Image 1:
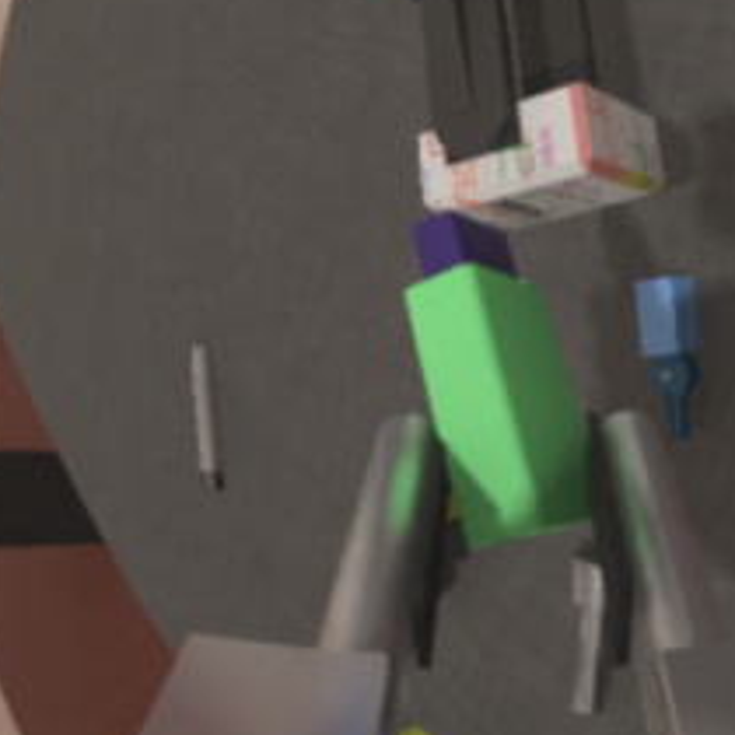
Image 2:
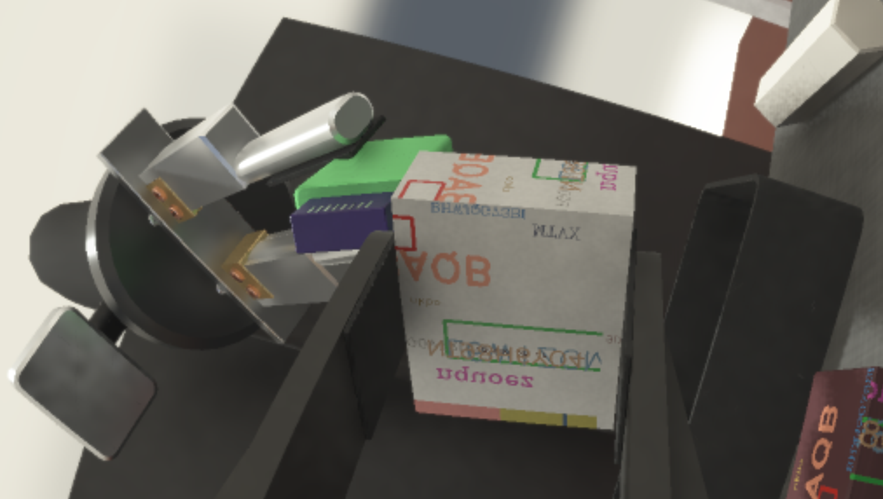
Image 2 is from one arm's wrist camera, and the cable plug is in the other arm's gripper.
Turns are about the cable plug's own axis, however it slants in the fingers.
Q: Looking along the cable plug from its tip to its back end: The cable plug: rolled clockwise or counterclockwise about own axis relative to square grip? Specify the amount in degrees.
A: Clockwise, 29°

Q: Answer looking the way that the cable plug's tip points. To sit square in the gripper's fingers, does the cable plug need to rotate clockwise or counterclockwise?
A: Clockwise
